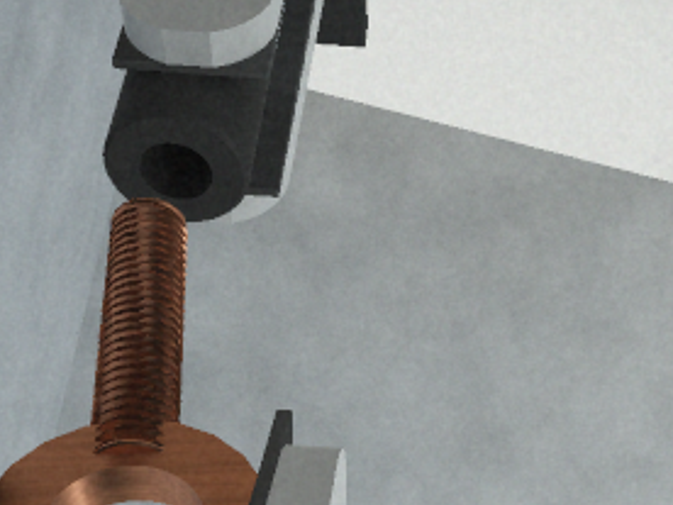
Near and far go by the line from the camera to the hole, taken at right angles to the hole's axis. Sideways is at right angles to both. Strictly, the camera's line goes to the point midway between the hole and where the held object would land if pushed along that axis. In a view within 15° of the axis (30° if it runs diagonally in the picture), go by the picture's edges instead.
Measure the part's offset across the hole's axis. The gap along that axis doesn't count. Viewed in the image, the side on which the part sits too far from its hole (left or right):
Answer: Left
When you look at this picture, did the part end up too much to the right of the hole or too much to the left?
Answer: left
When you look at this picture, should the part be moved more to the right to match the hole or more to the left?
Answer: right
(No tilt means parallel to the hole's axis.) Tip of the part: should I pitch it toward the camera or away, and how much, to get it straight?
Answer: Toward, 6°
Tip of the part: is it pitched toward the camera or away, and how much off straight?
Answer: Away, 6°
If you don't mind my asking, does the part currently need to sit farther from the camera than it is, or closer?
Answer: farther
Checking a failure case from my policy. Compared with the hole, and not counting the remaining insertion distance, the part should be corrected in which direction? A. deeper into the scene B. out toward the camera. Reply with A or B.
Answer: A
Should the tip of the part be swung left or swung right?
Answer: It should be swung right.
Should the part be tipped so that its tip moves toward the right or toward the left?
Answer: Its tip should move toward the right.
